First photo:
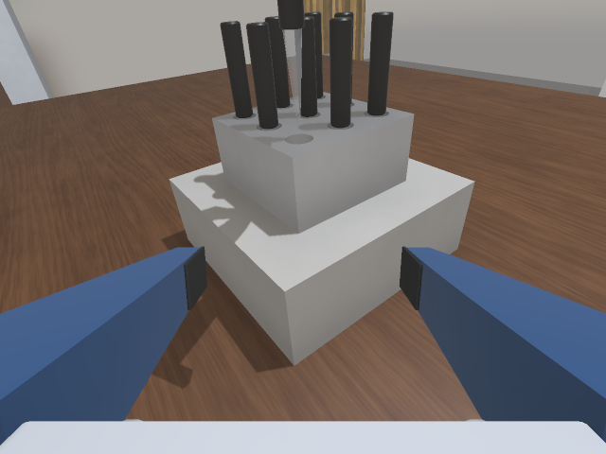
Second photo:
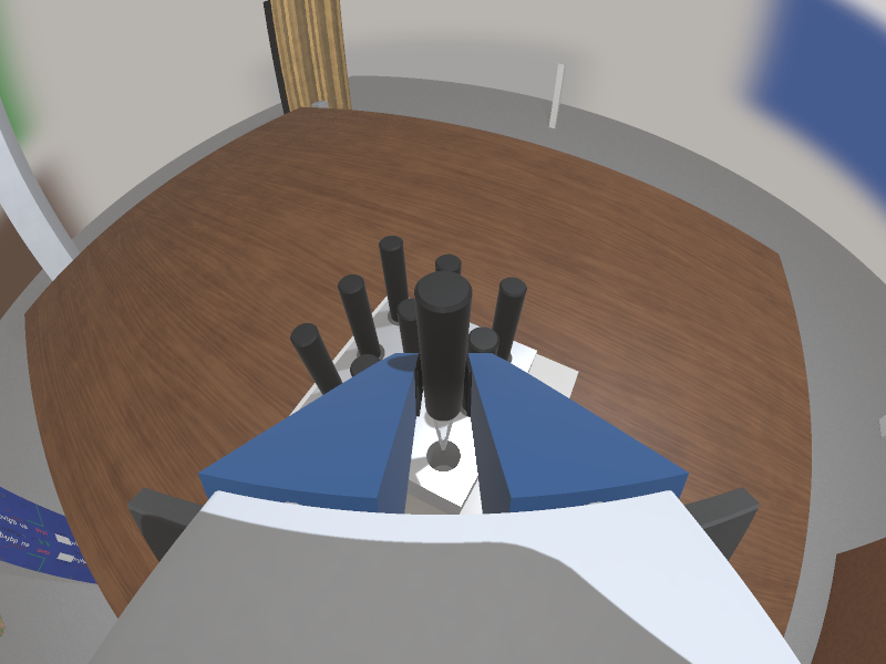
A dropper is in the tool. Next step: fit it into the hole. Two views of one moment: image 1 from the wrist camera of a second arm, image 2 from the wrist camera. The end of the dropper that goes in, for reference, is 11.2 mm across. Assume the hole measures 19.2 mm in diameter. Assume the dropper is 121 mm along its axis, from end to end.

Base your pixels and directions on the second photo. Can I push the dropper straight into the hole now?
Yes. It's lined up and straight, so push it straight in.
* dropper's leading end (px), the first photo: (298, 124)
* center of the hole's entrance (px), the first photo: (299, 138)
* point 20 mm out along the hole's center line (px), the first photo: (297, 108)
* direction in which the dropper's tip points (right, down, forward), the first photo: [0.06, 0.82, 0.57]
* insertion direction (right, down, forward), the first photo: [0.06, 0.82, 0.57]
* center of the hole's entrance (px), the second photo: (443, 455)
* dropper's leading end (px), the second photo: (443, 448)
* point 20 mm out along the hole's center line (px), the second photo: (443, 444)
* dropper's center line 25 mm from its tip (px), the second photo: (443, 432)
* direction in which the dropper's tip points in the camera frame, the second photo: [0.00, 0.60, 0.80]
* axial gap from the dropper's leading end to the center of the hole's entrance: 9 mm
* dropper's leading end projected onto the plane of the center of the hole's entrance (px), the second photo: (443, 453)
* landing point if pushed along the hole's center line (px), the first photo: (299, 138)
